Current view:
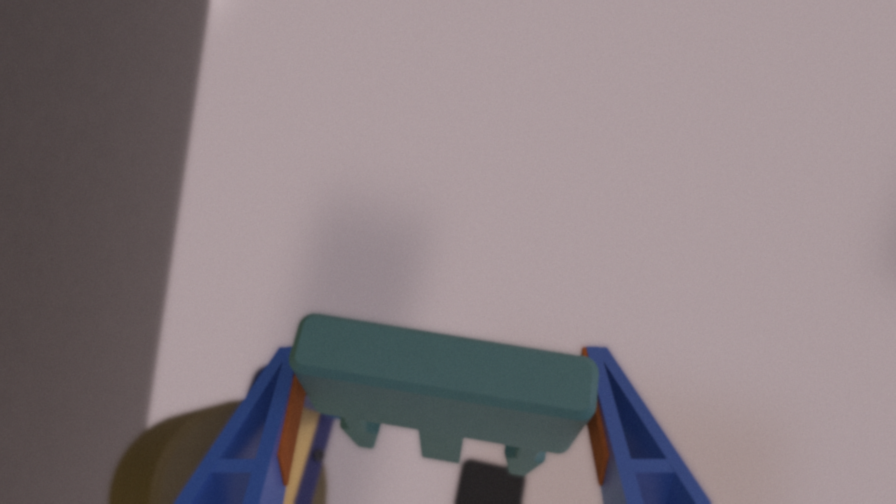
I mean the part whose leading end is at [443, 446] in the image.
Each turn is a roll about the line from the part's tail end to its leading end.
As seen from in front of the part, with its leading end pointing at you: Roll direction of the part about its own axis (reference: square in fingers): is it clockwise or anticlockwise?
Anticlockwise
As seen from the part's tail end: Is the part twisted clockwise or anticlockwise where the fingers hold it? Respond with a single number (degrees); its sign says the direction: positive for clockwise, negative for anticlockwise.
10
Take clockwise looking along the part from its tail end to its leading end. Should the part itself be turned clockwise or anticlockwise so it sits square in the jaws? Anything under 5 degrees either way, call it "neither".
Anticlockwise
